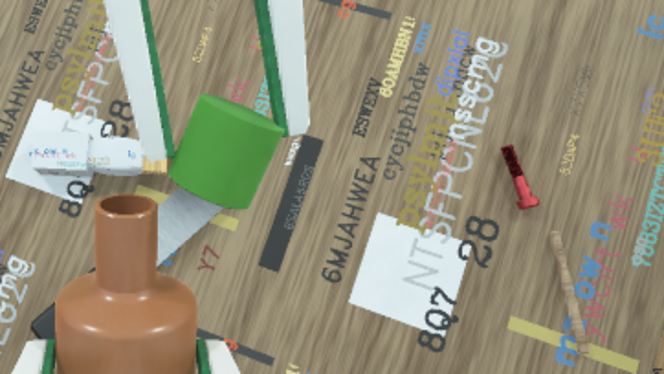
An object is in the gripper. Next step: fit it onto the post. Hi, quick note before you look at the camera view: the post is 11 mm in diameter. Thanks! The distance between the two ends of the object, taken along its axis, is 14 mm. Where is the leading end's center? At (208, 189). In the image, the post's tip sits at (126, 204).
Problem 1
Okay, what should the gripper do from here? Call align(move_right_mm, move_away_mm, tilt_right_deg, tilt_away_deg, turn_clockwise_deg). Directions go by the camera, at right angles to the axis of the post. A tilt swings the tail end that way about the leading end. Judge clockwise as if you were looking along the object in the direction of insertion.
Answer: align(-14.0, -0.9, -21, -3, 0)
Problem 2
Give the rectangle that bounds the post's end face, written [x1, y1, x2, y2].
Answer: [94, 193, 157, 216]
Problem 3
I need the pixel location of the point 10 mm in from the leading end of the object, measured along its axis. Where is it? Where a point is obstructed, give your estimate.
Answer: (231, 136)
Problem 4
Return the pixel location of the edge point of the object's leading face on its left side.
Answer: (167, 173)
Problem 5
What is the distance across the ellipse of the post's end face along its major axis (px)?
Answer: 64 px
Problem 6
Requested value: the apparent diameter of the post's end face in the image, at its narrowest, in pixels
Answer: 24 px
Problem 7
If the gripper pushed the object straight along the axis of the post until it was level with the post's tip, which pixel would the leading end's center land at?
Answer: (207, 204)
